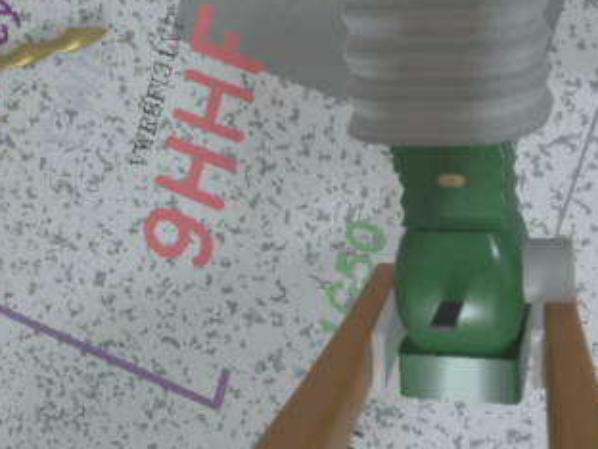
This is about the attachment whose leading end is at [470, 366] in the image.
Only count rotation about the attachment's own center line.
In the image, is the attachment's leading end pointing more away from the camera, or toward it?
Away

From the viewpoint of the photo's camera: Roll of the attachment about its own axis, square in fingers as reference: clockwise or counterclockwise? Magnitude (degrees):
Clockwise, 8°
